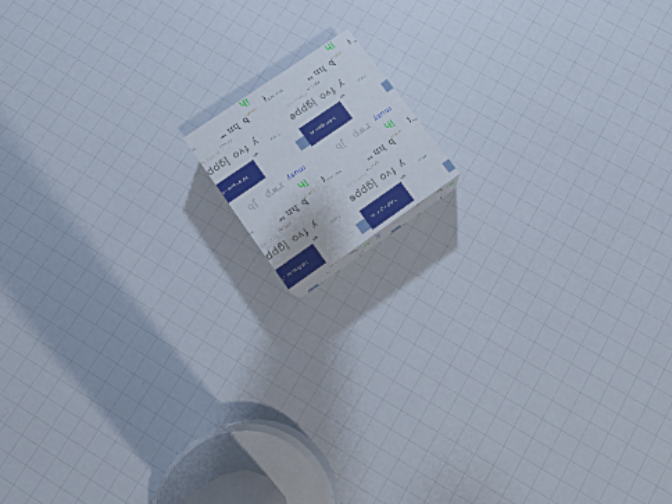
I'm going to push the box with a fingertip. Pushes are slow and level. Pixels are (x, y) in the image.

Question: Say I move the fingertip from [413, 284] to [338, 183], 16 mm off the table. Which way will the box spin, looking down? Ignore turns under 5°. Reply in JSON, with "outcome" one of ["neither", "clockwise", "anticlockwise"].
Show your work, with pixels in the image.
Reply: In the image, it goes mostly up.
The center of mass is at [324, 163].
The push's line passes through the center of mass.
Pushing up, through the center of mass, slides it with almost no turn.
Answer: {"outcome": "neither"}
